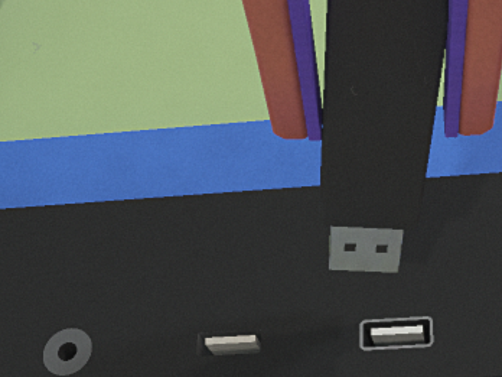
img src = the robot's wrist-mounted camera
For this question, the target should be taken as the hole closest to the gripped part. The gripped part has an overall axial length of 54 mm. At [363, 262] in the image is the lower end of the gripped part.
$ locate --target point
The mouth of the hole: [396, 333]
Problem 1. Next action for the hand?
Tilt the gripped part's upper end 17° to the left and 15° nearer to the camera, pivoting on its tip. Move the gripped part 1.7 mm to the right and 8.5 mm nearer to the camera. Then guide it straight in.
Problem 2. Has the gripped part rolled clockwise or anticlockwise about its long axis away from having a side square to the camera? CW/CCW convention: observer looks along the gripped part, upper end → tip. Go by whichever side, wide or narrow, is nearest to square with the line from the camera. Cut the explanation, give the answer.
anticlockwise
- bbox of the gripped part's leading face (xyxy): [328, 252, 398, 273]
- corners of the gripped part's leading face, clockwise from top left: [329, 252], [397, 255], [398, 273], [328, 270]
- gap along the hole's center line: 13.8 mm
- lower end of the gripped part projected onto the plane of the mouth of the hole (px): [374, 296]
